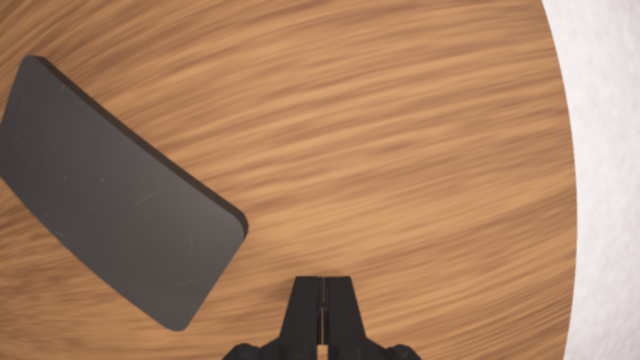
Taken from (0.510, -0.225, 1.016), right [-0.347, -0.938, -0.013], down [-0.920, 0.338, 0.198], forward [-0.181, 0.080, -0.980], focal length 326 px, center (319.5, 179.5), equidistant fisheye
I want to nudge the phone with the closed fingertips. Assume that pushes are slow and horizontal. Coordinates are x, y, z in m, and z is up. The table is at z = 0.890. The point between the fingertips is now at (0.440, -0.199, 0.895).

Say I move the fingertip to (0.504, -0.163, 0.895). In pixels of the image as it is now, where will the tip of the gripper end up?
(186, 184)

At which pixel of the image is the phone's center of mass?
(88, 189)

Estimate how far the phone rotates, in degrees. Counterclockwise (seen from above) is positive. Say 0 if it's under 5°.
15

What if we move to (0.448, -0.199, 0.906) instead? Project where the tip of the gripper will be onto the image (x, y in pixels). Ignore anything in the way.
(316, 294)
